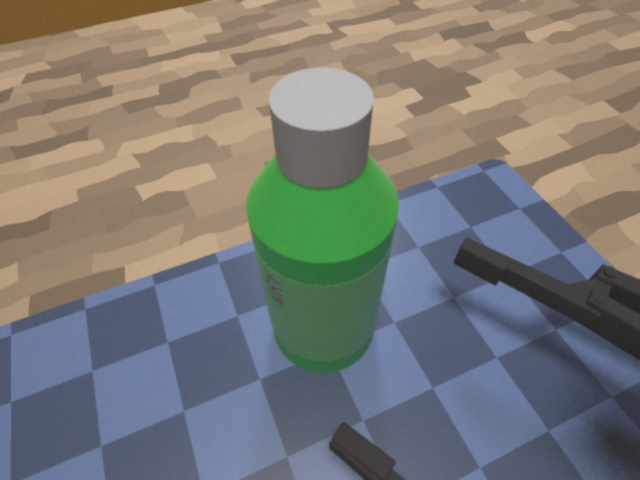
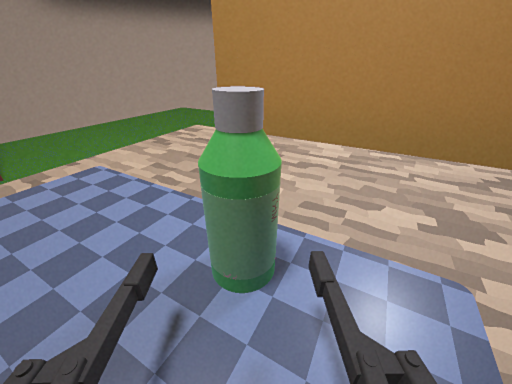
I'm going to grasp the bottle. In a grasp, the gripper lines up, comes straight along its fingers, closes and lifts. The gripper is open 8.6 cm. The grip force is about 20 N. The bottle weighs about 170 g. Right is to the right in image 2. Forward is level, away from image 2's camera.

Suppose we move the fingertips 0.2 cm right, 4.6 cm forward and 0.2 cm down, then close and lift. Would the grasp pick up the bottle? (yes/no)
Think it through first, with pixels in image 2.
Open fingertips: (183, 215) and (299, 214)
Their height above the table: 5.0 cm
Way in: clear.
The fingers overlap it by 2.9 cm from their tips.
Width at the pads: 5.1 cm
Once gripped, the pads press on it head-on.
Weight: about 170 g
Center of mass: (241, 209)
The pads can hold that.
Answer: yes
